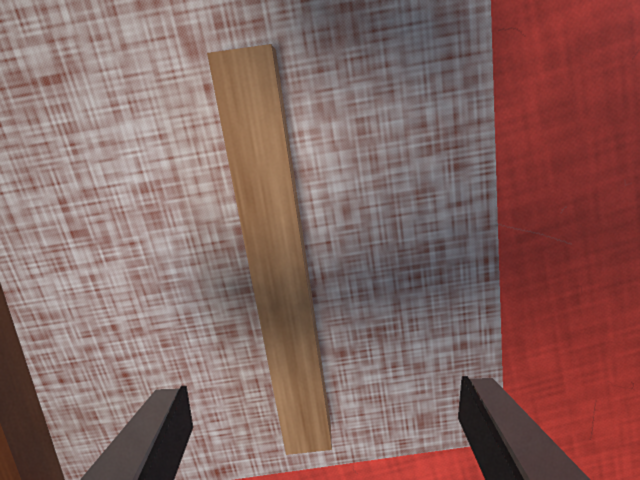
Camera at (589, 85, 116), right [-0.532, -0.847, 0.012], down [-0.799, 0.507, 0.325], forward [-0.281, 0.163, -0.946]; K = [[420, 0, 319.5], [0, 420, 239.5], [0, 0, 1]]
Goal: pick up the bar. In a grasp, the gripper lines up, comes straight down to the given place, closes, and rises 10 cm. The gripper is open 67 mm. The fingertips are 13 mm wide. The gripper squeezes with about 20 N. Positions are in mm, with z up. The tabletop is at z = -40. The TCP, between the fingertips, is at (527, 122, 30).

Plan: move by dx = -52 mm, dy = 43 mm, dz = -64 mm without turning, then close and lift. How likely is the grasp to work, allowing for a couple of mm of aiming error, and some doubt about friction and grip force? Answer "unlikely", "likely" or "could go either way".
likely

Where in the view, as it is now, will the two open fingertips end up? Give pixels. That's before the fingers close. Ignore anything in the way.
(225, 428) and (376, 423)
